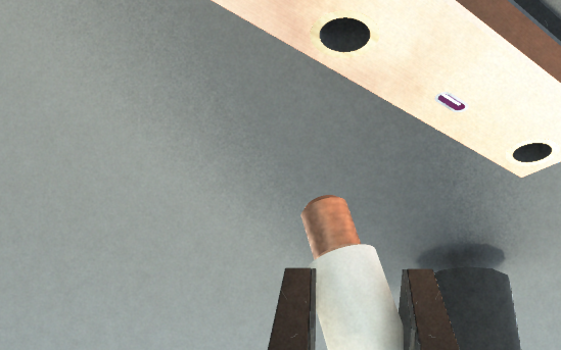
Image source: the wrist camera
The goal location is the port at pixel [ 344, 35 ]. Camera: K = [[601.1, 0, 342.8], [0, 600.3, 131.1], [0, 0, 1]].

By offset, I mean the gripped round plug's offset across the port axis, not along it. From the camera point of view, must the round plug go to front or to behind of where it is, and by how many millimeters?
To front, 24.3 mm

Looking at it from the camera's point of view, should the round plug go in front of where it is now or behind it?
front

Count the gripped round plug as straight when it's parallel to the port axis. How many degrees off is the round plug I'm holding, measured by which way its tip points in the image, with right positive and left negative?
-17°

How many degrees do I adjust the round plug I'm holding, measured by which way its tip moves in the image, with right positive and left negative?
17°

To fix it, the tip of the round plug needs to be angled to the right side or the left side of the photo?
It needs to be angled to the right side.

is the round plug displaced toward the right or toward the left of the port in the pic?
toward the left

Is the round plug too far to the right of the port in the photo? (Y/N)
N

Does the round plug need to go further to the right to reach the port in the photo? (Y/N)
Y
